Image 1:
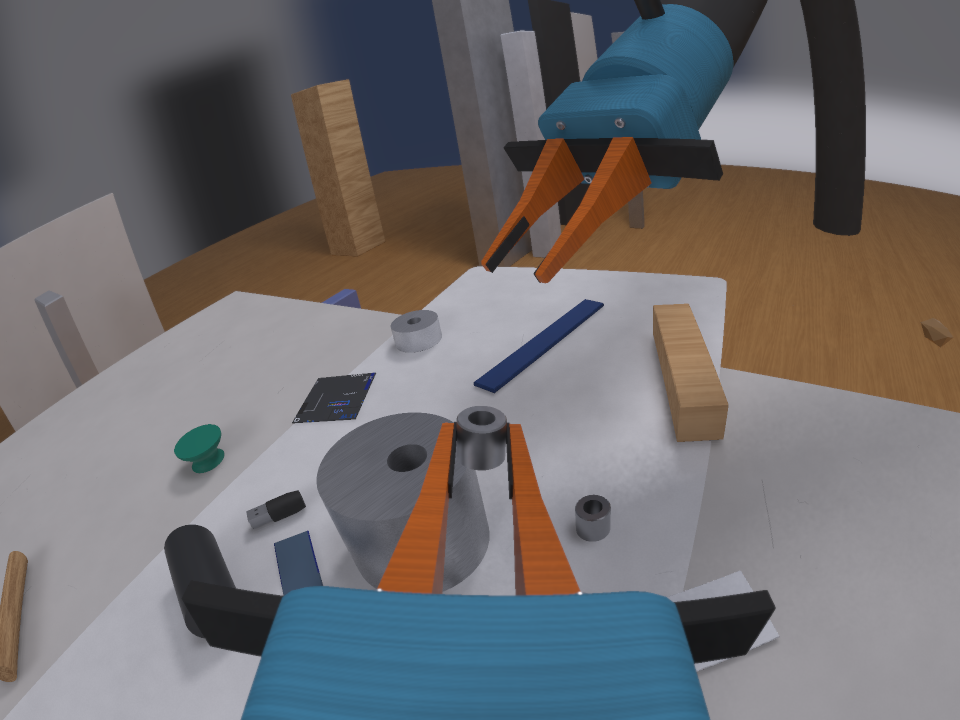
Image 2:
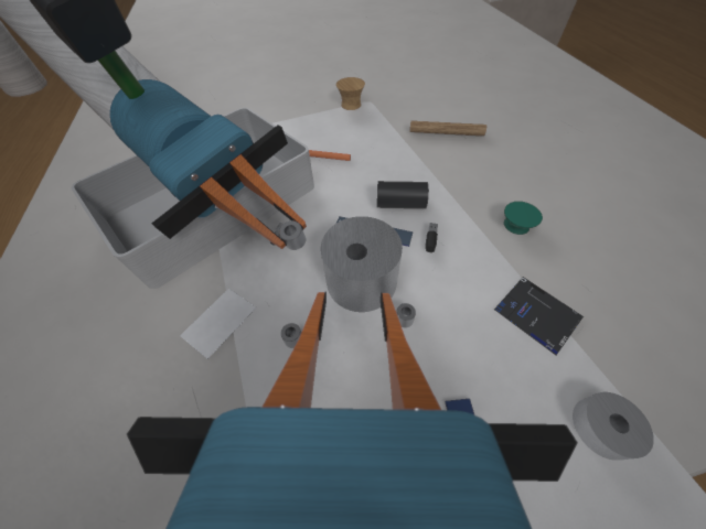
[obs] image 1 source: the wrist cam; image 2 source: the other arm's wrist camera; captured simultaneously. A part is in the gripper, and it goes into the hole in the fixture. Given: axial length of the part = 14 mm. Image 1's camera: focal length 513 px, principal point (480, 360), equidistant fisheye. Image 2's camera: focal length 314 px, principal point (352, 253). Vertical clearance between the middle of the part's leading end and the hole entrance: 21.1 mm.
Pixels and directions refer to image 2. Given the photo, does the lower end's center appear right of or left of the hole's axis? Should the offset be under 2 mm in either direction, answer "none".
Left

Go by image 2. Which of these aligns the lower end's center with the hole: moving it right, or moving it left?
Right
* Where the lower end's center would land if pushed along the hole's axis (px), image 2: (300, 258)
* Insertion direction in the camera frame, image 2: [0.03, 0.60, 0.80]
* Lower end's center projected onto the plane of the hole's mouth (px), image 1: (490, 500)
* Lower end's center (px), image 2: (295, 240)
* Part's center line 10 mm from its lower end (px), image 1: (481, 429)
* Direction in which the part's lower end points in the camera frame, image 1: [-0.01, 0.90, 0.44]

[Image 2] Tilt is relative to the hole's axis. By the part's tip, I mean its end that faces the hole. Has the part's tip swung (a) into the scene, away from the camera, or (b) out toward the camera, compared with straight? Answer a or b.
a

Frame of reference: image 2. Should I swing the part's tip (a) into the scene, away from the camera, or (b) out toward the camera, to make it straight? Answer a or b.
b
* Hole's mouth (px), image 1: (406, 457)
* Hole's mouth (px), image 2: (356, 251)
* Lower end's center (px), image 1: (481, 455)
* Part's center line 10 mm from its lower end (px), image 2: (291, 233)
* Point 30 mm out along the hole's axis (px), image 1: (387, 395)
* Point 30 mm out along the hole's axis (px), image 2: (355, 225)
